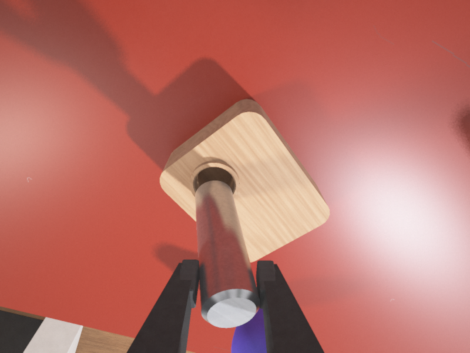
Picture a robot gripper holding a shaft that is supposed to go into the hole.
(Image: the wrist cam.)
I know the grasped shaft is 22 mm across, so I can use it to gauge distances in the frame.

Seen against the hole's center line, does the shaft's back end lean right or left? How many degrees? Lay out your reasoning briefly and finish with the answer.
Tip at [213, 194]
50 mm back along its center line: [223, 260]
If it were straight, that would be at [206, 257]
The difference has a component of 17.5 px right
At about 2.31 px/mm, that's 17.5 / 2.31 = 7.6 mm
Its back end leans asin(7.6 / 50) = 9° that way, so its tip points left
Answer: 9° right

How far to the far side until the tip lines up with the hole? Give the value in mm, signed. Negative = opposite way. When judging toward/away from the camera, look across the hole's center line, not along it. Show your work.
Tip at [213, 194], hole at [214, 185]
Gap along the axis ≈ 3.4 mm
Pushed straight in, it lands at [213, 191]
Its miss has a component of 6.1 px to the far side
Scale that way ≈ 1.43 px/mm
Offset = 6.1 / 1.43 = 4.3 mm
Answer: -4.3

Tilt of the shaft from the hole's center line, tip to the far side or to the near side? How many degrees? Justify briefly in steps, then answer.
Tip at [213, 194]
50 mm back along its center line: [223, 260]
If it were straight, that would be at [206, 257]
The difference has a component of 2.6 px to the far side
At about 1.69 px/mm, that's 2.6 / 1.69 = 1.5 mm
Its back end leans asin(1.5 / 50) = 2° that way, so its tip points to the near side
Answer: 2° to the near side

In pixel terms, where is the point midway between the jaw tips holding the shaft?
[228, 268]

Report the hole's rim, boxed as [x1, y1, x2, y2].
[194, 167, 234, 202]

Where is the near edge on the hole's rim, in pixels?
[216, 167]

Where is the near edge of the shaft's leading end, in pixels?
[215, 181]

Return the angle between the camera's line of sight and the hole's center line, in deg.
31

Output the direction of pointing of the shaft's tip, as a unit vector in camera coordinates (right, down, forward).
[-0.15, -0.52, 0.84]

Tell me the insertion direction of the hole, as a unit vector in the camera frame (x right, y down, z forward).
[-0.01, -0.48, 0.88]
